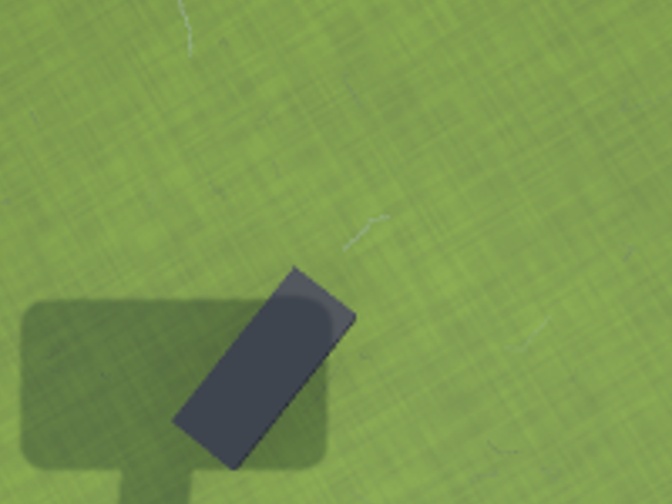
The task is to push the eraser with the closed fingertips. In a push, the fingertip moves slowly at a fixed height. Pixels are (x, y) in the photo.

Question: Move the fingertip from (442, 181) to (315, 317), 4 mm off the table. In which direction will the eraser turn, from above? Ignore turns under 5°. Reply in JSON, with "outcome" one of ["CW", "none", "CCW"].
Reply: {"outcome": "none"}
